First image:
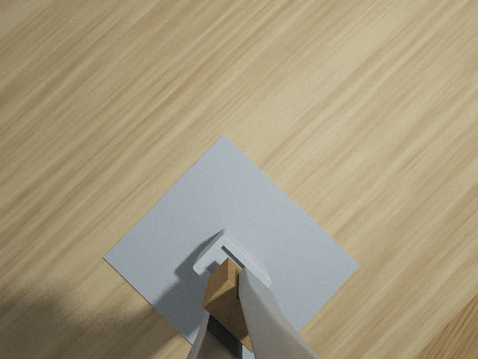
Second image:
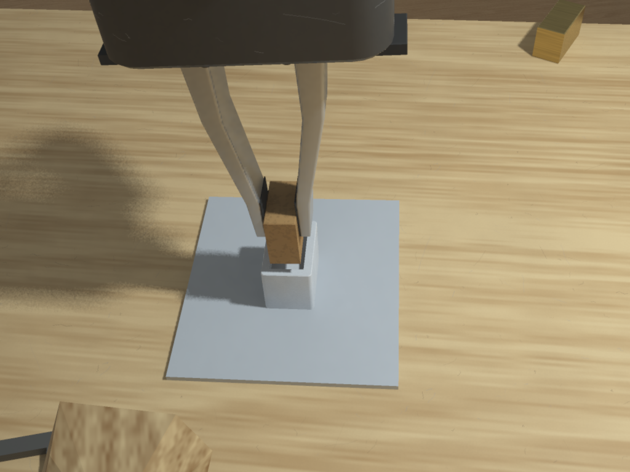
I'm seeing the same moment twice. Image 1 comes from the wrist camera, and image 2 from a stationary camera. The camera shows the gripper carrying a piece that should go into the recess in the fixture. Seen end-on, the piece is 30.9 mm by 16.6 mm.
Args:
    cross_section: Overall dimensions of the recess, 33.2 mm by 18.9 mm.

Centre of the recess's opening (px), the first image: (232, 275)
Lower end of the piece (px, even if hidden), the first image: (237, 285)
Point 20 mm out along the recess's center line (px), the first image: (231, 288)
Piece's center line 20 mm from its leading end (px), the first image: (238, 302)
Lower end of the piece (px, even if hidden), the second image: (288, 242)
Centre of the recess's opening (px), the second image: (289, 246)
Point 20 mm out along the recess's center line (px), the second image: (286, 222)
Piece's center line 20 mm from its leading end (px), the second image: (284, 218)
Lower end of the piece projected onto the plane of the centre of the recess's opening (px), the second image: (289, 252)
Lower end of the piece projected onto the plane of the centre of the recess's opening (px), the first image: (237, 280)

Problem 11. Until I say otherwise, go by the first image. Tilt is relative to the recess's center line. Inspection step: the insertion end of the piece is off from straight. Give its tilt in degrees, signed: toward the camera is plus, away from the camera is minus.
3°

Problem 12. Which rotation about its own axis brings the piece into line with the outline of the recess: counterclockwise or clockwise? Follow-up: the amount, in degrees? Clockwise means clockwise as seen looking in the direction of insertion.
0°

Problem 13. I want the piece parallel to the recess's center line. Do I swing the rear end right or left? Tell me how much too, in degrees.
Left, 1°

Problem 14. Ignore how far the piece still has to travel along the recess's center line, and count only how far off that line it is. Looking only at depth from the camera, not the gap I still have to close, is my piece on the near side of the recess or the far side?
It's on the far side.

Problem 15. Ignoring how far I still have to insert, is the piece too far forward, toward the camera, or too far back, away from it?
It's too far back.

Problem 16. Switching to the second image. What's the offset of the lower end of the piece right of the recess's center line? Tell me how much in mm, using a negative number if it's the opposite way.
-0.5
